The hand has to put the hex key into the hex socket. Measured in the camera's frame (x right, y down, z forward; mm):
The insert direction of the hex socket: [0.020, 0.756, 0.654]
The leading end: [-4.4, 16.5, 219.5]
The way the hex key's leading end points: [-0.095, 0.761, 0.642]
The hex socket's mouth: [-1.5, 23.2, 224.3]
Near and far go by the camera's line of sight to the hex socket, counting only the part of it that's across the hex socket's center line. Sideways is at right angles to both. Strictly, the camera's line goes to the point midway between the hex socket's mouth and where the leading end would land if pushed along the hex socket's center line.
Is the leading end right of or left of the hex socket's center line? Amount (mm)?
left, 2.7 mm

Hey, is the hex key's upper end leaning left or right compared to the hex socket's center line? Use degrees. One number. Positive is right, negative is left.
7

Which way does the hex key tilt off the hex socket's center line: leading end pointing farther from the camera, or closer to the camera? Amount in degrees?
0 deg

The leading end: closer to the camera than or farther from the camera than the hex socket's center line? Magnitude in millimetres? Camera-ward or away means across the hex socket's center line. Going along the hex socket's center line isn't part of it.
farther, 0.8 mm
